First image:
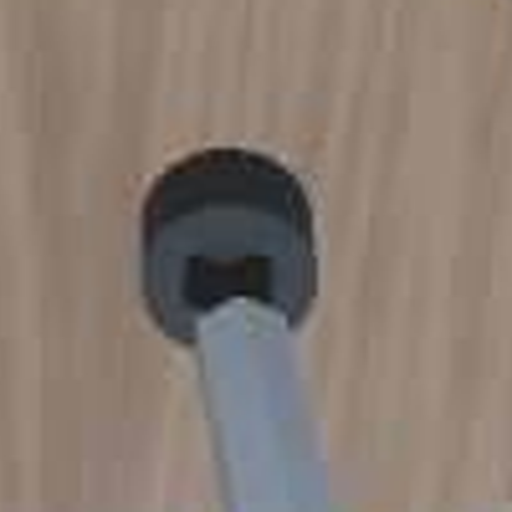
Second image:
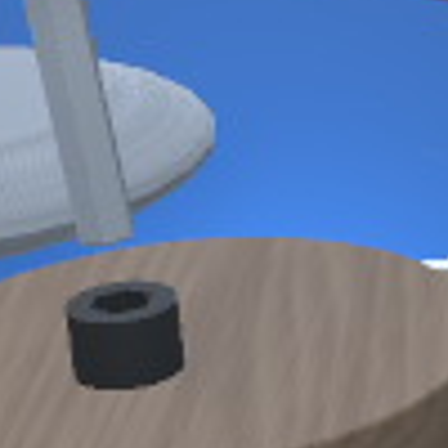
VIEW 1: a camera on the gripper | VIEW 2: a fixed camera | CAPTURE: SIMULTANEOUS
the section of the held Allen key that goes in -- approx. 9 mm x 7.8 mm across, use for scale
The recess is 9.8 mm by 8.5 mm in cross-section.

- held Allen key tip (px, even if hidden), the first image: (239, 334)
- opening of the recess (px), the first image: (228, 282)
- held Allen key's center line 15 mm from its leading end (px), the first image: (262, 437)
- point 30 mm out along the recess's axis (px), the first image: (238, 482)
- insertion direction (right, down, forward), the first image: [0.00, -0.49, 0.87]
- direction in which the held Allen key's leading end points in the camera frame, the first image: [-0.10, -0.50, 0.86]
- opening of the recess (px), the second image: (121, 301)
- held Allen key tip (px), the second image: (108, 237)
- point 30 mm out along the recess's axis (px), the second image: (97, 109)
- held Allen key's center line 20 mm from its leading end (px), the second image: (78, 109)
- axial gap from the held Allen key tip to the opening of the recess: 10.7 mm
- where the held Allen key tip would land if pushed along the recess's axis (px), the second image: (116, 305)
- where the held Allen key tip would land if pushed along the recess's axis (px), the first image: (235, 269)
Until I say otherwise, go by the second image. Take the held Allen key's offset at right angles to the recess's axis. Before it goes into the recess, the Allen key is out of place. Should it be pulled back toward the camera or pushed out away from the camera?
Pushed out
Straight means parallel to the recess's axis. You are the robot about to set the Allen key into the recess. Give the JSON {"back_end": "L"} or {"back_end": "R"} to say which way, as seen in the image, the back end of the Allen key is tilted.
{"back_end": "L"}
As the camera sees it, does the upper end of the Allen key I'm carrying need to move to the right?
Yes
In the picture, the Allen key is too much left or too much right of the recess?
Too much left
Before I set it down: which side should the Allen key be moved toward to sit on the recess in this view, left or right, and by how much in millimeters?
Right, 0.8 millimeters
